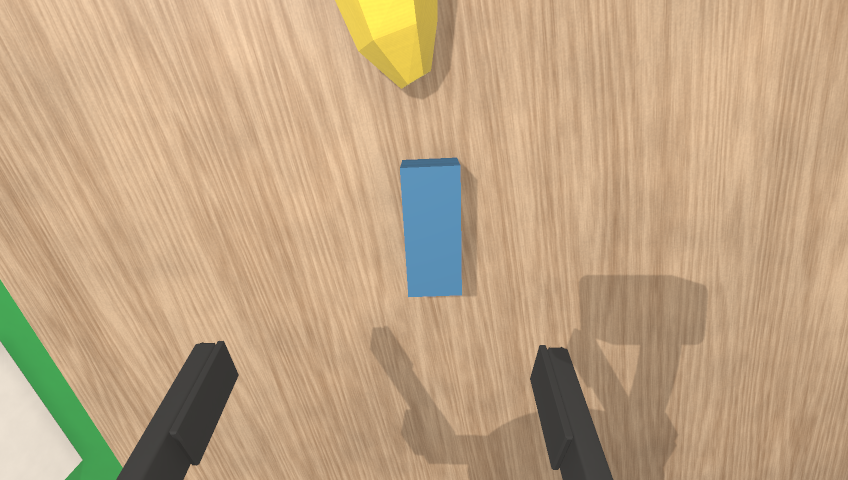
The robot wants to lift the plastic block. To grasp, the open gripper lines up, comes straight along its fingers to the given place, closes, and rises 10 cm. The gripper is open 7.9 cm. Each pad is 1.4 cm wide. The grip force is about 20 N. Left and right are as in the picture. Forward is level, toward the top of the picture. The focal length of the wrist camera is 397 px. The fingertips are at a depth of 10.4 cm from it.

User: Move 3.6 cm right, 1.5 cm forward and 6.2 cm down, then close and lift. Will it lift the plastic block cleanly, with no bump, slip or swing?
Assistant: Yes.
